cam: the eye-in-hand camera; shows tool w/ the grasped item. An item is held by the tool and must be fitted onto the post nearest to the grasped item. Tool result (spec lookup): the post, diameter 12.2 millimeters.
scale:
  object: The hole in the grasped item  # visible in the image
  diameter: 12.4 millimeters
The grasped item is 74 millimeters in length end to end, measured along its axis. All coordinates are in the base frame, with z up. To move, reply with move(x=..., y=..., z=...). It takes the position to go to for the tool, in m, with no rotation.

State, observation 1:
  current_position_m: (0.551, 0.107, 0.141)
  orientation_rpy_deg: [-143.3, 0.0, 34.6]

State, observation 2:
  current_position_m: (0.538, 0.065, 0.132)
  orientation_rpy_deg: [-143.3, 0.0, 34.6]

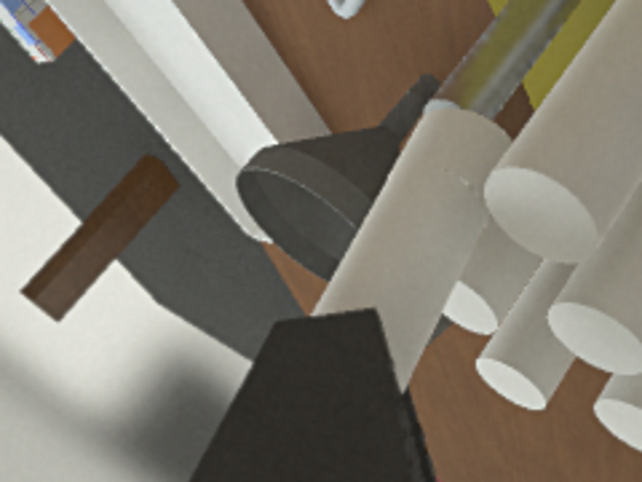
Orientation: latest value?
[-143.3, 0.0, 34.6]

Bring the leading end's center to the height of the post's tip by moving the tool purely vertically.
move(x=0.538, y=0.065, z=0.128)

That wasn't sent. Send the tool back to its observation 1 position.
move(x=0.551, y=0.107, z=0.141)
